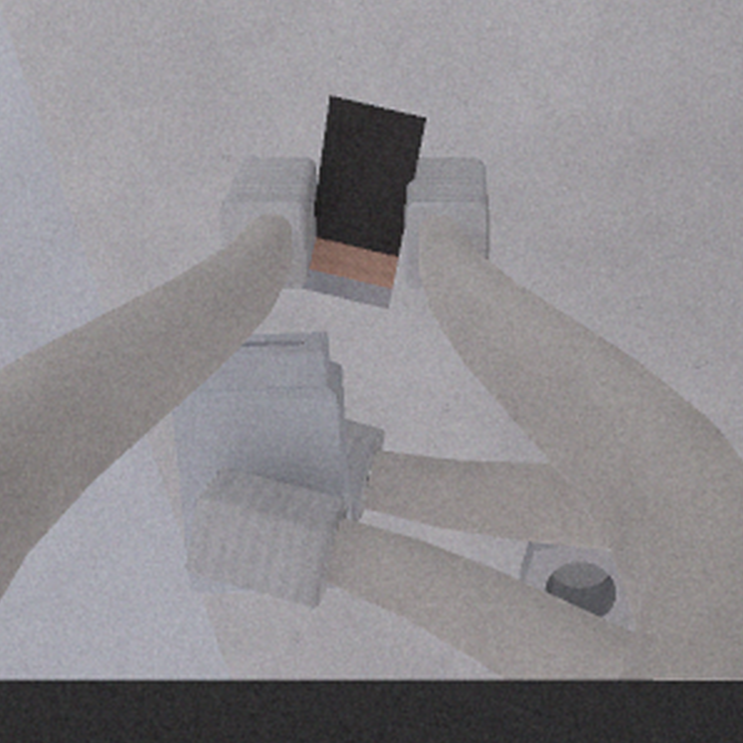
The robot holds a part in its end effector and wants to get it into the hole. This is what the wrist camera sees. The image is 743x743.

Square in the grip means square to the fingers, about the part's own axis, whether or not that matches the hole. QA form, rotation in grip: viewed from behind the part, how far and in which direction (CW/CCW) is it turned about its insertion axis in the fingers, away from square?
9.6° CW
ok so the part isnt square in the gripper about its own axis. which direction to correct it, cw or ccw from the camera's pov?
ccw
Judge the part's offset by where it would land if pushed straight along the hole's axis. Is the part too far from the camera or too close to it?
Too far from the camera, by 3 mm.
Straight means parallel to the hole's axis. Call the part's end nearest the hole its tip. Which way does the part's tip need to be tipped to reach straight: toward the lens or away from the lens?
Toward the lens, by 25.4°.
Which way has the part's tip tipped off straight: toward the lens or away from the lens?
Away from the lens, by 25.4°.
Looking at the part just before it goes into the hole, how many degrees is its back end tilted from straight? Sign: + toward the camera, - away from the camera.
+25.4°
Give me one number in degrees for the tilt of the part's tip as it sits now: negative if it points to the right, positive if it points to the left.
+8.7°
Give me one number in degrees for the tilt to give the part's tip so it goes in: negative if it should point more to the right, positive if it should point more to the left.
-8.7°
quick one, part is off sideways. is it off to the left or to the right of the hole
to the right
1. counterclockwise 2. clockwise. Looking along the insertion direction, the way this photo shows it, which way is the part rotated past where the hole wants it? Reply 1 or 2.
2
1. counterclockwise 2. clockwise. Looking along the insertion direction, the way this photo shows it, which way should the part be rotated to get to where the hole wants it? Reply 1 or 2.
1
